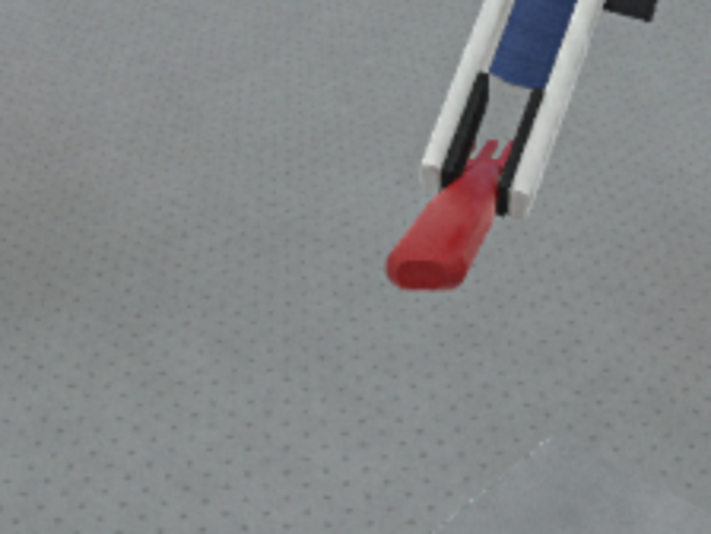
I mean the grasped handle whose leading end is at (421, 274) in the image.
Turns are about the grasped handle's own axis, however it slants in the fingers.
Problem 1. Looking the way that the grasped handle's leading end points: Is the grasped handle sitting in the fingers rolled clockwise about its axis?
yes
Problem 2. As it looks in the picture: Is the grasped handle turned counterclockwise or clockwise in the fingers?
counterclockwise
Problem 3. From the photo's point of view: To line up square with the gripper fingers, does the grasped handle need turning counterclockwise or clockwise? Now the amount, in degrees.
clockwise, 15 degrees
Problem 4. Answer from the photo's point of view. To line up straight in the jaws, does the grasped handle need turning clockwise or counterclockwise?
clockwise
